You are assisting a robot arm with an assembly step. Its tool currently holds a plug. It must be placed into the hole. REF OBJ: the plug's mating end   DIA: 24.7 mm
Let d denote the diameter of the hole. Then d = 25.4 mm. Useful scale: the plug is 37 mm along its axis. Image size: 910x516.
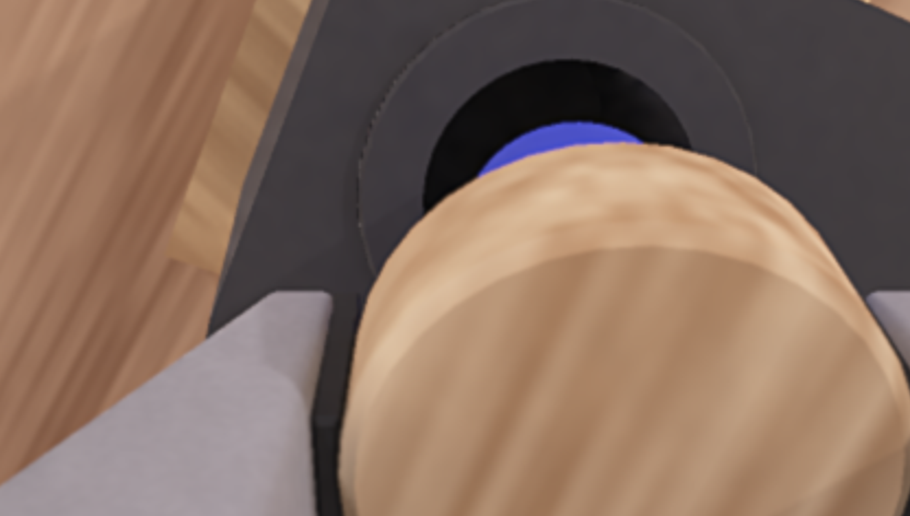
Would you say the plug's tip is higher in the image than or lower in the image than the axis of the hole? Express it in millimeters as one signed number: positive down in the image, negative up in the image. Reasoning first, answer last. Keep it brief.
Tip at [573, 225], hole at [562, 199]
Gap along the axis ≈ 2.2 mm
Pushed straight in, it lands at [567, 218]
Its miss has a component of 19.4 px down in the image
Scale that way ≈ 10.68 px/mm
Offset = 19.4 / 10.68 = 1.8 mm
Answer: 1.8
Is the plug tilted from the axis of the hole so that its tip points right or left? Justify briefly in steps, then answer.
Tip at [573, 225]
30 mm back along its center line: [613, 419]
If it were straight, that would be at [675, 347]
The difference has a component of 55.8 px left
At about 15.04 px/mm, that's 55.8 / 15.04 = 3.7 mm
Its tail end leans asin(3.7 / 30) = 7° that way, so its tip points right
Answer: right
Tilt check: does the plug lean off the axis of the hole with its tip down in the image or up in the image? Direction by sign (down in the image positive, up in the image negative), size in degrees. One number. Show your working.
Tip at [573, 225]
30 mm back along its center line: [613, 419]
If it were straight, that would be at [675, 347]
The difference has a component of 73.0 px down in the image
At about 14.33 px/mm, that's 73.0 / 14.33 = 5.1 mm
Its tail end leans asin(5.1 / 30) = 10° that way, so its tip points up in the image
Answer: -10
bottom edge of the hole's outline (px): [559, 331]
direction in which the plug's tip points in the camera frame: [0.00, -0.43, 0.90]
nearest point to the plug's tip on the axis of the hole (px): [567, 205]
